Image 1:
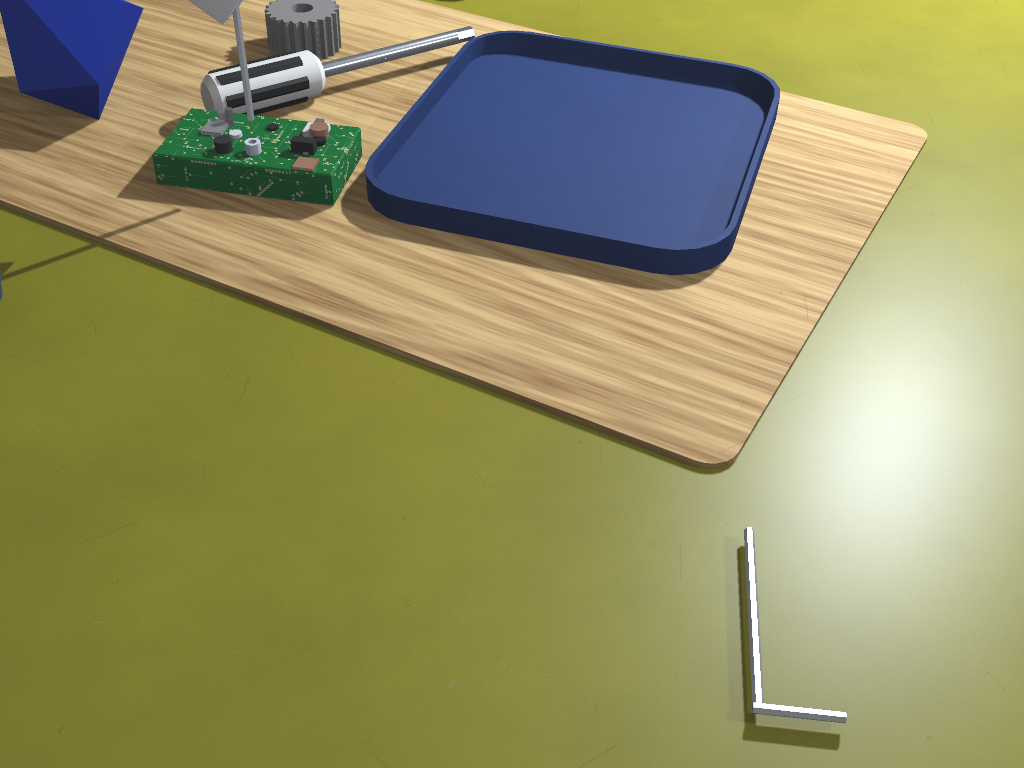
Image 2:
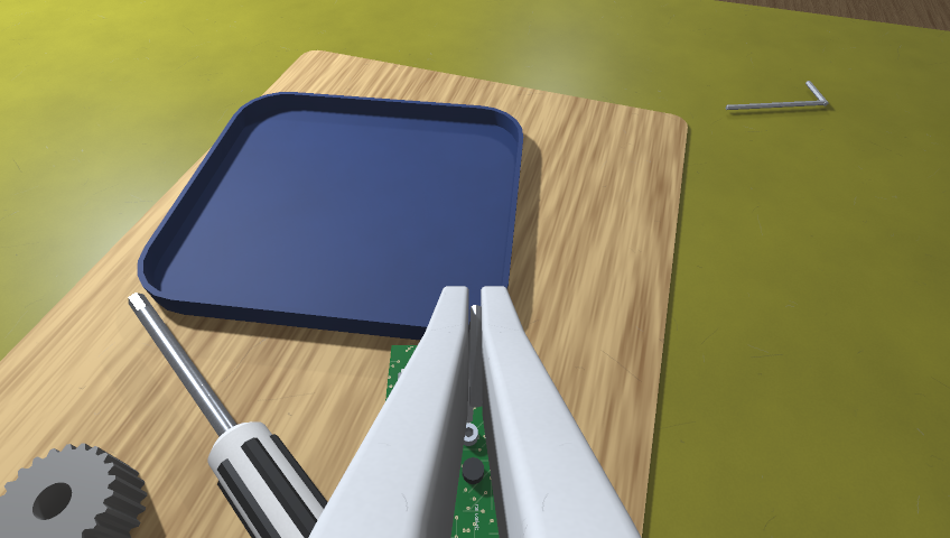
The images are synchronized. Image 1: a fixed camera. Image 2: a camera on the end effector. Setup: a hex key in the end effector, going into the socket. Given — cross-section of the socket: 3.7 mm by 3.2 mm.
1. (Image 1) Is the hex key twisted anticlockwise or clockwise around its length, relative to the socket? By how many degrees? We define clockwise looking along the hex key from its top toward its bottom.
Hard to tell from this view: probably between 17° clockwise and 14° anticlockwise. I'd look again from closer, or from another side.

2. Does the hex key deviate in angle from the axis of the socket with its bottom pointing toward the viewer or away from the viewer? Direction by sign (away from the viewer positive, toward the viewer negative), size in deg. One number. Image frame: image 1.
+2

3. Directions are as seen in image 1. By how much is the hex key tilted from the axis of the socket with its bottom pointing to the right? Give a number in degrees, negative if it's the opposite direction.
+1

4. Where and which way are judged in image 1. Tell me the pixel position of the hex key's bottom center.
(251,119)

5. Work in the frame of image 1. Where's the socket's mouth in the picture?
(252,141)

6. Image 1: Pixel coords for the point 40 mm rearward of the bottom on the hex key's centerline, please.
(238,26)

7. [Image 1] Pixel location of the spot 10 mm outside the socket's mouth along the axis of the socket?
(249,119)

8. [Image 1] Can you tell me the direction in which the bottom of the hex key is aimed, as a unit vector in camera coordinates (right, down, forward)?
[-0.01, 0.75, 0.67]

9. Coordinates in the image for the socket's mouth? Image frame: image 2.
(468,432)

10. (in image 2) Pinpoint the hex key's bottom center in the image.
(468,418)

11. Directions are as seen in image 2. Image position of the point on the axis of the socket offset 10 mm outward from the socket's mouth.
(468,420)

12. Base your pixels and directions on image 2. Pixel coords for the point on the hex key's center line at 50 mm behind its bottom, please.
(473,342)

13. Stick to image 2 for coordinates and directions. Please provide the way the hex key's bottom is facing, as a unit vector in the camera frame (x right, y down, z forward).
[-0.04, 0.61, 0.79]

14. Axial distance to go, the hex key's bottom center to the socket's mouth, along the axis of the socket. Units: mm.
10 mm

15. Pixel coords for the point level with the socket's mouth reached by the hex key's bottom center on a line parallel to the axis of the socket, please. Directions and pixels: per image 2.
(468,430)

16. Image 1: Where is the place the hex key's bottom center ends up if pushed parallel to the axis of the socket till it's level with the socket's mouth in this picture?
(253,141)

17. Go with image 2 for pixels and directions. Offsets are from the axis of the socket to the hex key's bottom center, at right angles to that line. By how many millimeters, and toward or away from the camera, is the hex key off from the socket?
1 mm away from the camera.

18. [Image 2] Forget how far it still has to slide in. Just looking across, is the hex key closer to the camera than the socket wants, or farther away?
farther away
